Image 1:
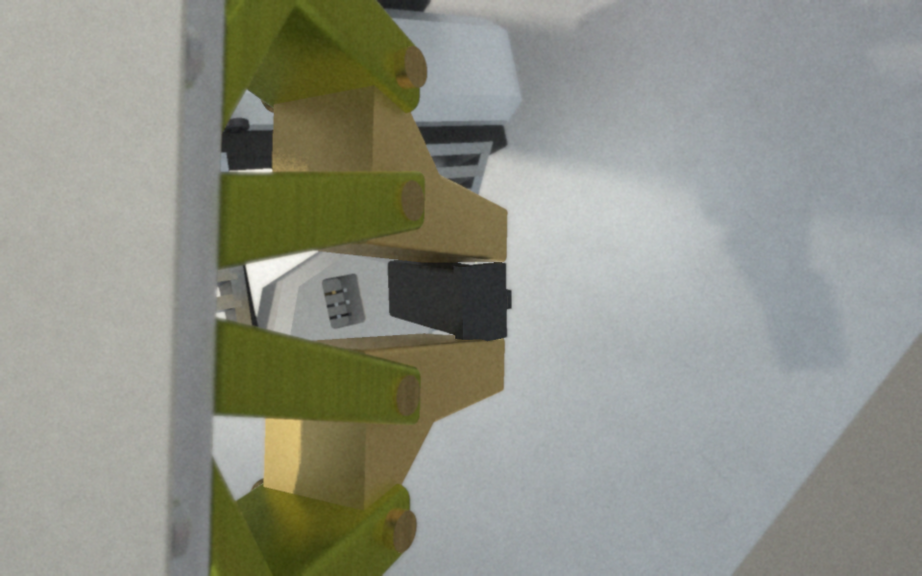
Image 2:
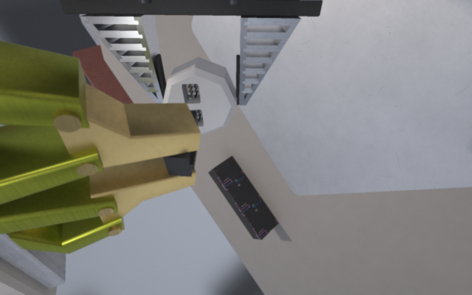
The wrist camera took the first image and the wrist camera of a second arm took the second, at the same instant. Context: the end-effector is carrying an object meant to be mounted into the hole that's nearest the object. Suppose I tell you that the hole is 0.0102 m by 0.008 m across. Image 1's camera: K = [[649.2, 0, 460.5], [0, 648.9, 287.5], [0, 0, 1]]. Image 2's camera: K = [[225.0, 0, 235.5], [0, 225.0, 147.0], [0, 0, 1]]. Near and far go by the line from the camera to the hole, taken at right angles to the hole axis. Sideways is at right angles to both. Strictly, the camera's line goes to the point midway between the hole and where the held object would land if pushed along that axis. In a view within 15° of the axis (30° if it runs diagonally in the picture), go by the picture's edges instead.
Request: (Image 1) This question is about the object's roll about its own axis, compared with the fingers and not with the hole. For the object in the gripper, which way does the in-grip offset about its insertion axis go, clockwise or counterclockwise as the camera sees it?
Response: counterclockwise
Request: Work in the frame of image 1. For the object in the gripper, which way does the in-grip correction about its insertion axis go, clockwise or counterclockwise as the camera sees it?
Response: clockwise
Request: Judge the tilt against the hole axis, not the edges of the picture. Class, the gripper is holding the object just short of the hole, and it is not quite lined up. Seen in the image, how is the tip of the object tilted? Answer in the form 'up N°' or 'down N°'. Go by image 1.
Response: up 11.7°
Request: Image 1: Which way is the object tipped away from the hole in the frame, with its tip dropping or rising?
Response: rising
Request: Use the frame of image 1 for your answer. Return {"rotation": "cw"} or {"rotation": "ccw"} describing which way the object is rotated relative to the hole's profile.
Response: {"rotation": "cw"}
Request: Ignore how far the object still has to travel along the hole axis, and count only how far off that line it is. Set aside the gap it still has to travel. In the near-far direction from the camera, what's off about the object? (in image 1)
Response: It's too far from the camera.
